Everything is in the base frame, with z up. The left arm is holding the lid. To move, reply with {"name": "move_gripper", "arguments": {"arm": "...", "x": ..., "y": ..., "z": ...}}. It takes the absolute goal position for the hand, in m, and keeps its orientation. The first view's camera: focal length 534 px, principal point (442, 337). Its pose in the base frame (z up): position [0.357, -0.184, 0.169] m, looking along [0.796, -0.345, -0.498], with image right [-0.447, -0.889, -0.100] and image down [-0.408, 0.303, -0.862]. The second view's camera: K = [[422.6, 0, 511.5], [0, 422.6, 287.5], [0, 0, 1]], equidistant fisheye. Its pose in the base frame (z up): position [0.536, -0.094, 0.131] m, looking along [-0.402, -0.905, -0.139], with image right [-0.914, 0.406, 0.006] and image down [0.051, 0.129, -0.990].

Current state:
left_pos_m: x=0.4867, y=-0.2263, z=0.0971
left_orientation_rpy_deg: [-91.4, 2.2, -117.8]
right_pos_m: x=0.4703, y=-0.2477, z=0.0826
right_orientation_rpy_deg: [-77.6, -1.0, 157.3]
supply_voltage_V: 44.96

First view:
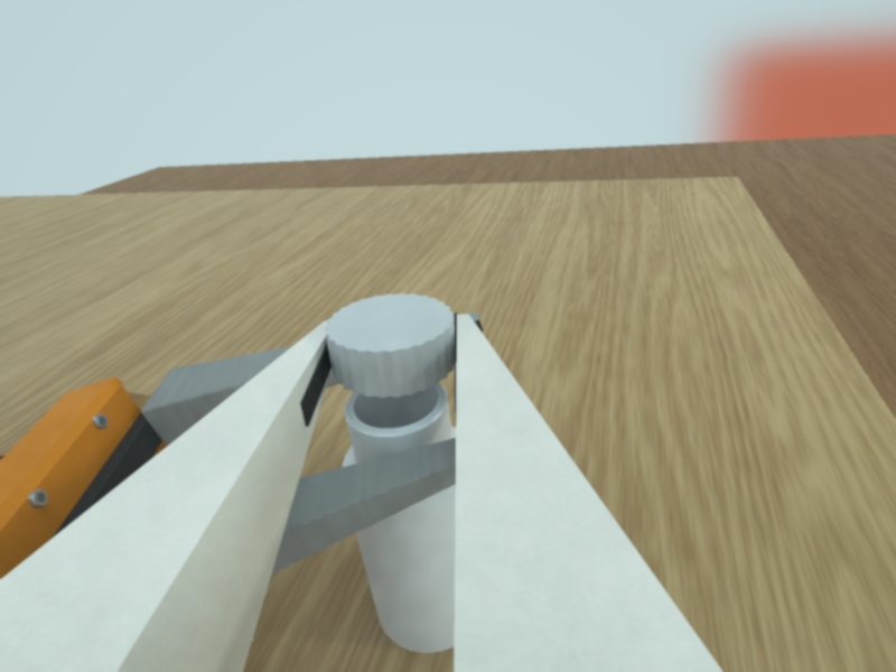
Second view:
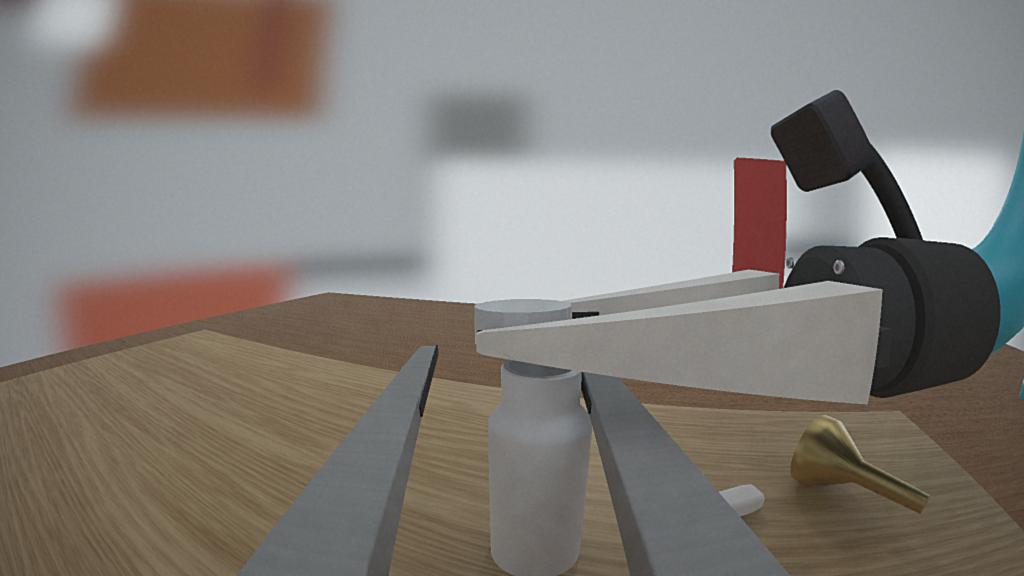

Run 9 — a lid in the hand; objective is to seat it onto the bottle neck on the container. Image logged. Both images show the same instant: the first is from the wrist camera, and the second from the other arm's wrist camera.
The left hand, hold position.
{"name": "move_gripper", "arguments": {"arm": "left", "x": 0.4867, "y": -0.2263, "z": 0.0971}}

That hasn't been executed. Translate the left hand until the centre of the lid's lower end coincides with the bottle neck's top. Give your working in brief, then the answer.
Now at x=0.4867, y=-0.2263, z=0.0971
Move by x=-0.0056, y=0.0032, z=-0.0081
x: 0.4867 - 0.0056 = 0.4811
y: -0.2263 + 0.0032 = -0.2231
z: 0.0971 - 0.0081 = 0.0890
Answer: {"name": "move_gripper", "arguments": {"arm": "left", "x": 0.4811, "y": -0.2231, "z": 0.0890}}
